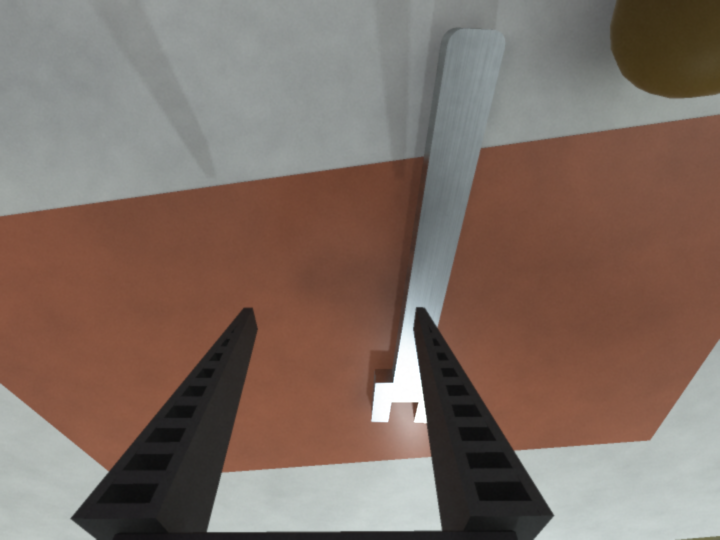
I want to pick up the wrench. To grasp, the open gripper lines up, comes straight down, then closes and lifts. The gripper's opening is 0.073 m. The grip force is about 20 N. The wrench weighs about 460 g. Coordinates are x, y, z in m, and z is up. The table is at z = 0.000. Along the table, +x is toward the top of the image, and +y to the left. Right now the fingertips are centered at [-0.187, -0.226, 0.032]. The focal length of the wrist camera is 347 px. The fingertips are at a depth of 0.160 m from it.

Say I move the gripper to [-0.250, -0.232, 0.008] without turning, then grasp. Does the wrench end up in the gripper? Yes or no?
No
